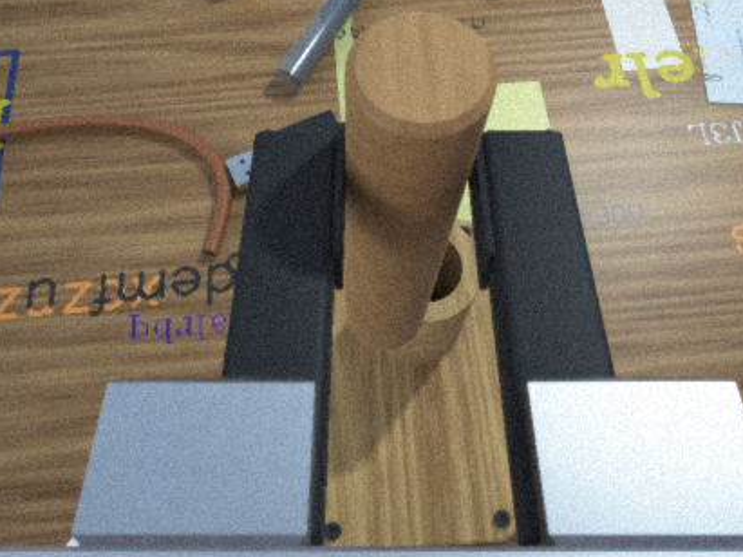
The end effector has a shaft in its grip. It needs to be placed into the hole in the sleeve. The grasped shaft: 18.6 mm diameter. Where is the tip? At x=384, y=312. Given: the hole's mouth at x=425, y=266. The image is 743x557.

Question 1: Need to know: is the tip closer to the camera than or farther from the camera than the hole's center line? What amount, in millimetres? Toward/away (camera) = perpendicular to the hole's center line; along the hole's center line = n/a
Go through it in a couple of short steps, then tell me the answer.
Tip at x=384, y=312, hole at x=425, y=266
Gap along the axis ≈ 4.8 mm
Pushed straight in, it lands at x=384, y=318
Its miss has a component of 56.9 px closer to the camera
Scale that way ≈ 3.81 px/mm
Offset = 56.9 / 3.81 = 14.9 mm
=> Closer, 14.9 mm
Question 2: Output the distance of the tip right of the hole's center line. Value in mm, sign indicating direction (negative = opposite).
-8.5
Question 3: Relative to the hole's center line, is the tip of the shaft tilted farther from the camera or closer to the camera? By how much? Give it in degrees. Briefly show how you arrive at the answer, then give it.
Tip at x=384, y=312
50 mm back along its center line: x=397, y=230
If it were straight, that would be at x=389, y=230
The difference has a component of 1.2 px farther from the camera
At about 5.12 px/mm, that's 1.2 / 5.12 = 0.2 mm
Its top leans asin(0.2 / 50) = 0° that way
=> 0°
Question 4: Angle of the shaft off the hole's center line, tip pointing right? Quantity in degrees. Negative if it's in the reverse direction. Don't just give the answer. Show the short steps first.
Tip at x=384, y=312
50 mm back along its center line: x=397, y=230
If it were straight, that would be at x=389, y=230
The difference has a component of 7.8 px right
At about 5.56 px/mm, that's 7.8 / 5.56 = 1.4 mm
Its top leans asin(1.4 / 50) = 2° that way, so its tip points left
=> -2
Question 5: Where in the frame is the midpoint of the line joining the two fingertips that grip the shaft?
x=407, y=142
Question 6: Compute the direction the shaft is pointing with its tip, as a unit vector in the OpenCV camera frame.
[-0.03, 0.46, 0.89]
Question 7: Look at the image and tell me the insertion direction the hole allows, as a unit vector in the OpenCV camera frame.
[0.00, 0.46, 0.89]
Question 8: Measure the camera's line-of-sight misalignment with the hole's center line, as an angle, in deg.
21°
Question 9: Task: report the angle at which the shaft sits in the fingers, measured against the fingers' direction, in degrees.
78°
